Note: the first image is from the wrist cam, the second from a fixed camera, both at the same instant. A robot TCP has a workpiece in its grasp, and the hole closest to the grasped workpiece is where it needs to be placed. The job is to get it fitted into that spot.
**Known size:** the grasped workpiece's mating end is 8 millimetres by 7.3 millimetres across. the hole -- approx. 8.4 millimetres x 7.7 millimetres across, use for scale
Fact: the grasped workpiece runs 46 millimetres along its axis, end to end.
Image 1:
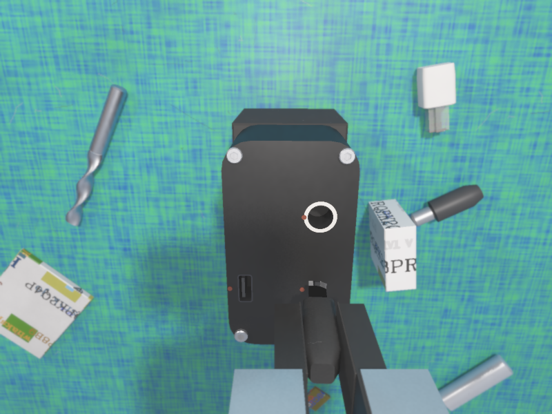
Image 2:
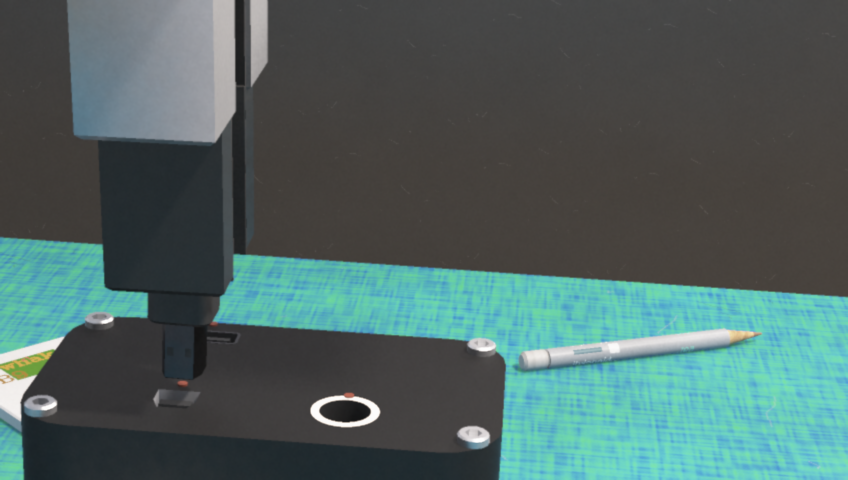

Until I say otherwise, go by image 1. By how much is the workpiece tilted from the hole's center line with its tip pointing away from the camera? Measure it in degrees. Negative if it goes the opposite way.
1
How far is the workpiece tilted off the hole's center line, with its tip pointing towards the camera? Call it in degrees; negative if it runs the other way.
-1
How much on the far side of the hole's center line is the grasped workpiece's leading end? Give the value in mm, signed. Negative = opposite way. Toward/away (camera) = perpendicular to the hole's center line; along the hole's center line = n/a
-1.4
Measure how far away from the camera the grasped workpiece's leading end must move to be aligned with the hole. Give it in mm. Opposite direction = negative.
1.4
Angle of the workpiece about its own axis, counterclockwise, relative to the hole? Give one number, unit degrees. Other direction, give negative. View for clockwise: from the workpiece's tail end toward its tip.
0
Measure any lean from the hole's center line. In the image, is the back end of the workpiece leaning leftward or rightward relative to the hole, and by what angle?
Leftward, 2°
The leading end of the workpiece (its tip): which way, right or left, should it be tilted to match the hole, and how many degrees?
Left, 2°
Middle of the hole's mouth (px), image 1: (317, 289)
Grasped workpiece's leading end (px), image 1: (317, 293)
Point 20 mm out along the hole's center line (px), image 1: (321, 317)
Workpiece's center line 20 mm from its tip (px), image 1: (319, 322)
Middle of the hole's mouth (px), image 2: (175, 398)
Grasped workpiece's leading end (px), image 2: (182, 372)
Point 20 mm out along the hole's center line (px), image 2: (174, 305)
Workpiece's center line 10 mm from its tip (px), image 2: (183, 324)
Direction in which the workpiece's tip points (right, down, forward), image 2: [-0.07, 0.95, 0.30]
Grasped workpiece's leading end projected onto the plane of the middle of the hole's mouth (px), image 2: (182, 398)
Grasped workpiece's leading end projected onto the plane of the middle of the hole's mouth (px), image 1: (316, 286)
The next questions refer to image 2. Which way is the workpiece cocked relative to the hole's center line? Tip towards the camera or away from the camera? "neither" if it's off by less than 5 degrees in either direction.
neither
